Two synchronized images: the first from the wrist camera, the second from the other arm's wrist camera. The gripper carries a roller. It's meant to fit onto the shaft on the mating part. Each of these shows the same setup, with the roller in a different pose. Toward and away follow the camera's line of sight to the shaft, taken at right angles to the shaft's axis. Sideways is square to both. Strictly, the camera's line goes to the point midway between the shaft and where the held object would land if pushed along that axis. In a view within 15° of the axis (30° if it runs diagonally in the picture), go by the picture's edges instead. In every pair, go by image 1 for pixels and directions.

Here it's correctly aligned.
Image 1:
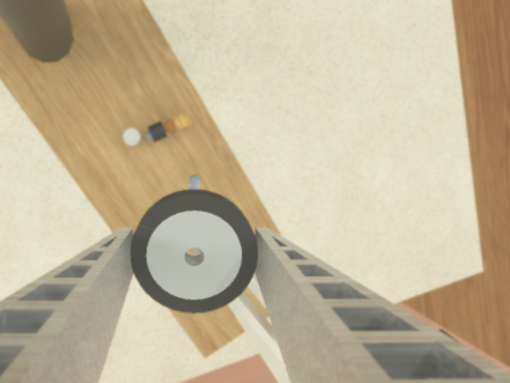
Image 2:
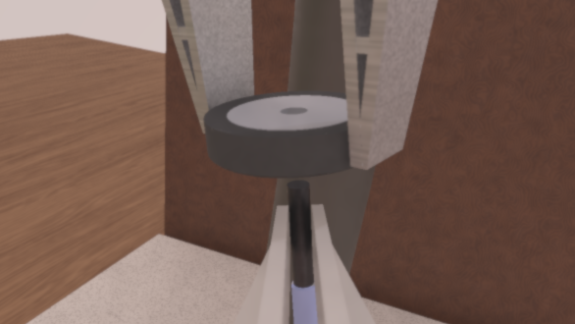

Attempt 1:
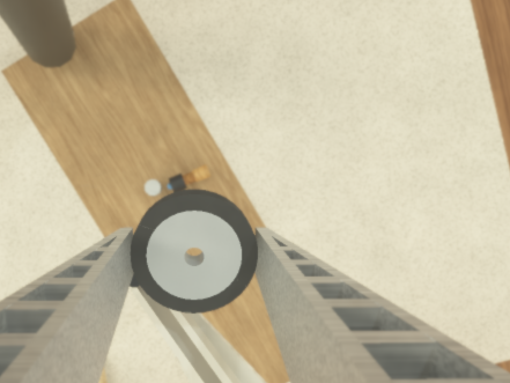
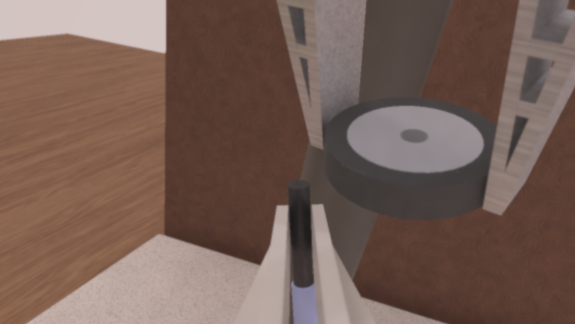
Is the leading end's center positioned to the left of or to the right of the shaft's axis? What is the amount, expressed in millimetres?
25.4 mm right
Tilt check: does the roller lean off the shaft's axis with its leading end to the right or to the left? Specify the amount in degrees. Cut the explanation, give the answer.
8° left
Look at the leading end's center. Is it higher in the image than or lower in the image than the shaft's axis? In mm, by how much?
15.5 mm higher
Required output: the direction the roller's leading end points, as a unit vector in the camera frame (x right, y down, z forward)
[-0.01, -0.28, 0.96]

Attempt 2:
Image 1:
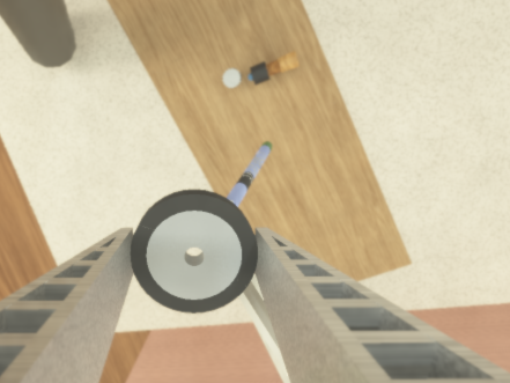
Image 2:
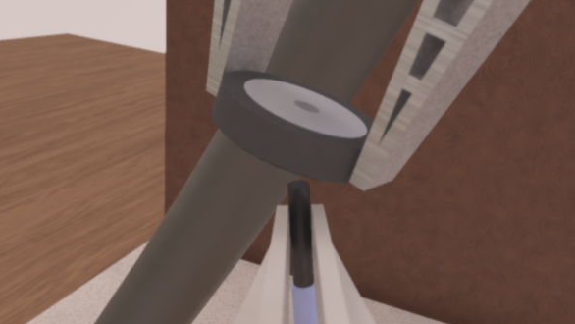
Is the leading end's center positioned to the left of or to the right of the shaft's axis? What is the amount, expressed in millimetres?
3.1 mm left
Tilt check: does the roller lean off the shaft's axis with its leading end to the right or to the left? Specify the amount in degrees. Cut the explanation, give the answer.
12° left
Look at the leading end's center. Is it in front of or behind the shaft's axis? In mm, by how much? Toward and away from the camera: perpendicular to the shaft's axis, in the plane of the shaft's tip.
1.0 mm in front
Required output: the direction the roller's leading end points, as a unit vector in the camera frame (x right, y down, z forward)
[-0.01, -0.28, 0.96]

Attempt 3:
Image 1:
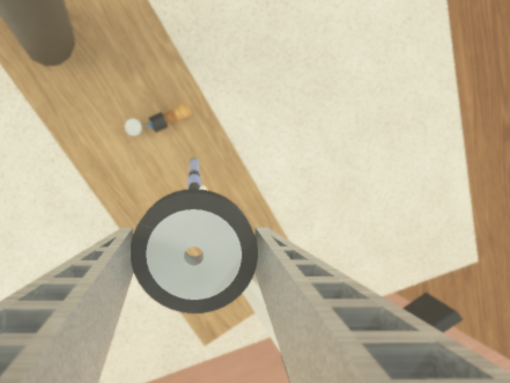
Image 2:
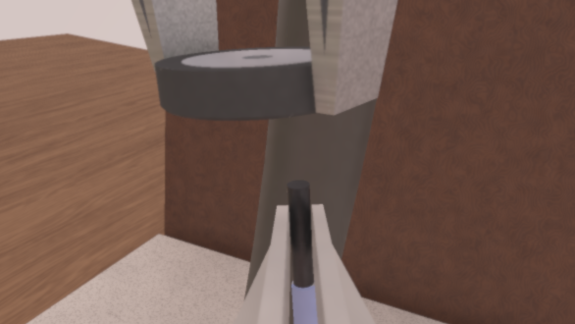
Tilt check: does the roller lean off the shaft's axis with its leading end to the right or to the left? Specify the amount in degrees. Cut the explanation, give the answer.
2° right
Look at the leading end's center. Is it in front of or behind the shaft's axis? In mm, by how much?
11.6 mm behind
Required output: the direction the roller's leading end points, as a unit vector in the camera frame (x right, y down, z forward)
[0.02, -0.25, 0.97]

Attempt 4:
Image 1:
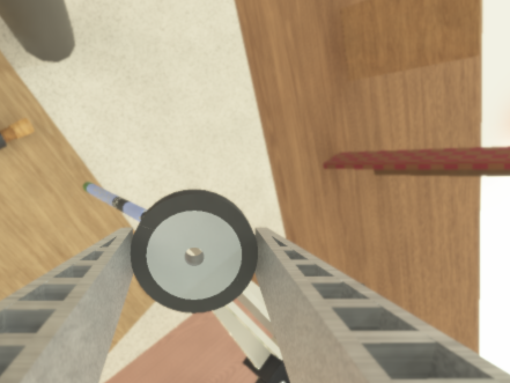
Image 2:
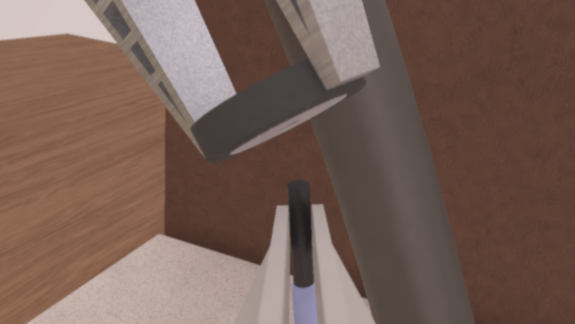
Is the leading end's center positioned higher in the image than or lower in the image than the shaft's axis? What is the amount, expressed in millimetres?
1.5 mm lower
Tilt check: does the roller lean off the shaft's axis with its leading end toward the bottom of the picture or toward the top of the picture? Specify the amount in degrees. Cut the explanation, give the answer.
18° up
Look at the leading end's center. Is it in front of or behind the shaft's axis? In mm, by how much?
0.1 mm in front
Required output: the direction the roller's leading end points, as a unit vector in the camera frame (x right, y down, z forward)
[-0.01, -0.28, 0.96]

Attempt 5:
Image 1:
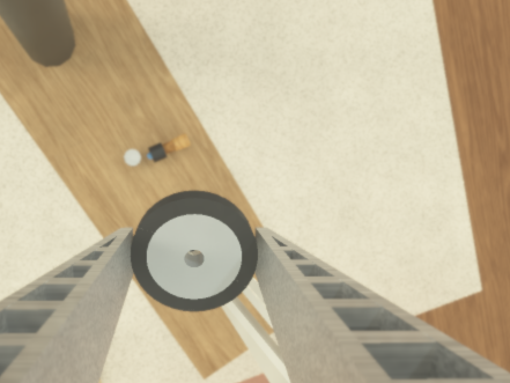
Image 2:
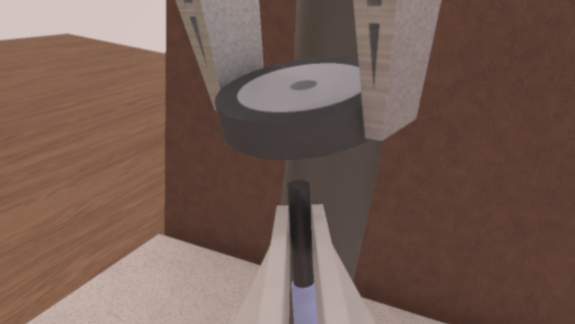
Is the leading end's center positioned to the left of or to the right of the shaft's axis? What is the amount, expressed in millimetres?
1.3 mm right
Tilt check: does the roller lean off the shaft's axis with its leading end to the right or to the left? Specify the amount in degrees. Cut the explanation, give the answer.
0°
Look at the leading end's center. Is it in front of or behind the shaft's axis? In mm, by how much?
4.2 mm in front
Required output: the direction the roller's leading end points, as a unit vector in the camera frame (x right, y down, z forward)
[-0.01, -0.37, 0.93]
